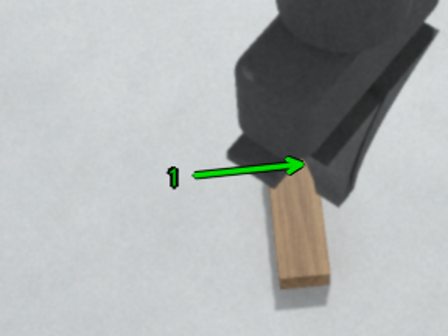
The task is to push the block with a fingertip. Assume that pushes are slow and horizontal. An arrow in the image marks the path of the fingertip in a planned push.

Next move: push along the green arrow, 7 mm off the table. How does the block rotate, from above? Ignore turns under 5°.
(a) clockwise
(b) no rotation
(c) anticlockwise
a

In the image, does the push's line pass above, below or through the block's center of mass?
Above it

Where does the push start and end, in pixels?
From (195, 175) to (300, 164)
